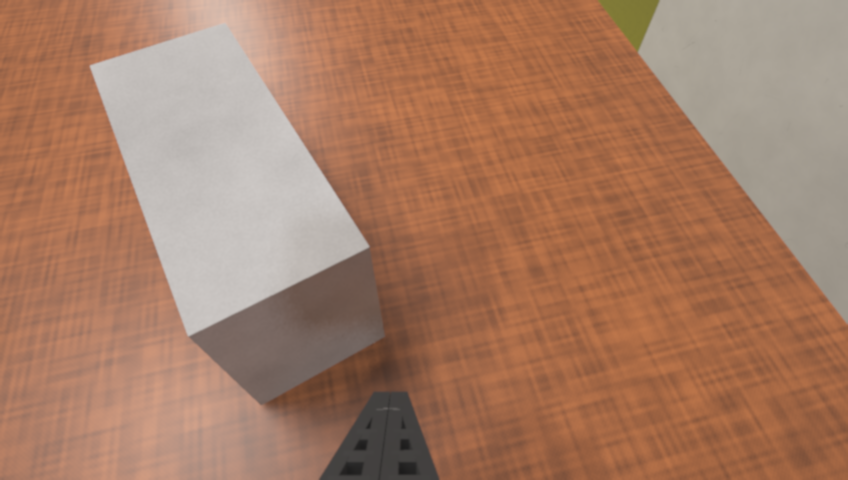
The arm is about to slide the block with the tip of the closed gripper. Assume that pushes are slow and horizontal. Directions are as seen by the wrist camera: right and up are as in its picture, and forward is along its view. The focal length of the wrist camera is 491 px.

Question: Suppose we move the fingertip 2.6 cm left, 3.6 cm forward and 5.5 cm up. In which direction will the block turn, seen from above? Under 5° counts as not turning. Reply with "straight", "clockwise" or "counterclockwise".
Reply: counterclockwise

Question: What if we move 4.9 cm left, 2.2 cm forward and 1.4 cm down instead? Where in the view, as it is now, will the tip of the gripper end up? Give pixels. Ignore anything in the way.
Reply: (231, 426)
